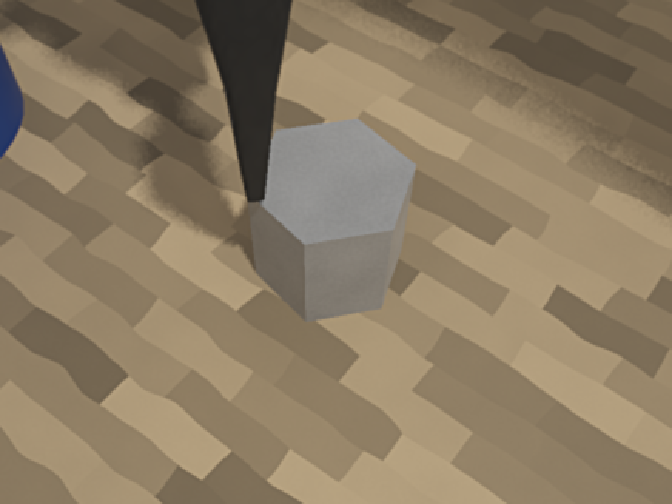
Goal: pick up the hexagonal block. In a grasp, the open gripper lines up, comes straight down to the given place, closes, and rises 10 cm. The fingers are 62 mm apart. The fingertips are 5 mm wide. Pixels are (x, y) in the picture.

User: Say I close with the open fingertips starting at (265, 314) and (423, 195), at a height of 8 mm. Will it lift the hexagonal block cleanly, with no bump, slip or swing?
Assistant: Yes
